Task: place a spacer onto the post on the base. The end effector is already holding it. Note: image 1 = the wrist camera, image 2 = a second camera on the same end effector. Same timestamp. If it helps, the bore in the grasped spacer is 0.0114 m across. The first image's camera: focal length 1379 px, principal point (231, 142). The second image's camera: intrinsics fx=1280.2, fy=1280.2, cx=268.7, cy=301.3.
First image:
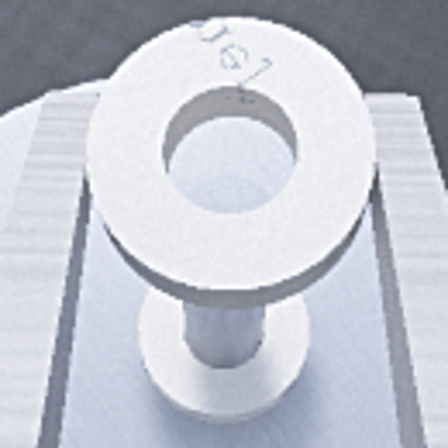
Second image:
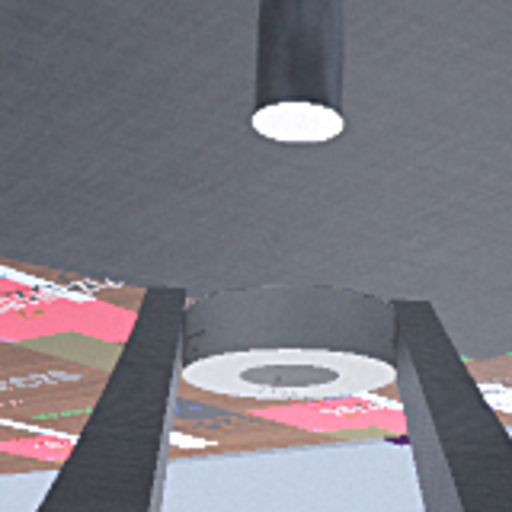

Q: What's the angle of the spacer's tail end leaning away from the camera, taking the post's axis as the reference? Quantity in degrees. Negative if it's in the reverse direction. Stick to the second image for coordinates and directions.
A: 0
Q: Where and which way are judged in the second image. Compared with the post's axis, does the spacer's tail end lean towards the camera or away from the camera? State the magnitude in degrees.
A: 0 degrees
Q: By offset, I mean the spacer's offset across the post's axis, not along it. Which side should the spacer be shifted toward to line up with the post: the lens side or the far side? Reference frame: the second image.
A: the far side
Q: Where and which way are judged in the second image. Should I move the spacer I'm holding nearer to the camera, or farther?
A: I should move it farther.
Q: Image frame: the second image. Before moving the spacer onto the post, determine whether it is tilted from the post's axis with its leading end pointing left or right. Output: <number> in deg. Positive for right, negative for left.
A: -2
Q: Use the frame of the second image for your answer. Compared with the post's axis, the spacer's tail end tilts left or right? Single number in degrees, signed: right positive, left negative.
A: 2
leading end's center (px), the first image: (232, 176)
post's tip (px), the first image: (227, 223)
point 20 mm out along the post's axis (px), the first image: (229, 160)
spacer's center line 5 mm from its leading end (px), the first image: (230, 157)
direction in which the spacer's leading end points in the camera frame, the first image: [0.03, 0.35, 0.94]
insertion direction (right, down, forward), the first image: [-0.01, 0.35, 0.94]
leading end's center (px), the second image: (289, 315)
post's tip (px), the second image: (297, 123)
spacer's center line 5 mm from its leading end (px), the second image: (289, 357)
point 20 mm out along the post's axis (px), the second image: (291, 277)
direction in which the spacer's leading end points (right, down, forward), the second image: [0.00, -0.96, 0.29]
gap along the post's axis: 25.7 mm
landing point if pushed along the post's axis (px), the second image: (297, 110)
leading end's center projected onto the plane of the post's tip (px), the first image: (229, 255)
